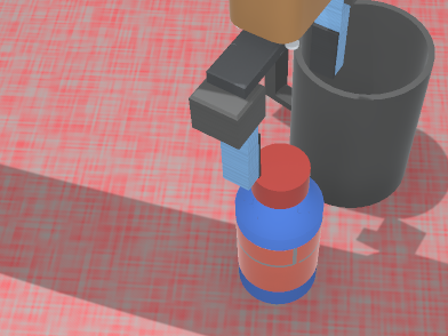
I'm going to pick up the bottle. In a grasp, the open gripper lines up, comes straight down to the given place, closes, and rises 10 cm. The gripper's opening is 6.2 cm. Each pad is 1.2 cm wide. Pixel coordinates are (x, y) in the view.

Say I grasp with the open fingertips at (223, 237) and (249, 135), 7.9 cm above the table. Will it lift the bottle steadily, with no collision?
No.
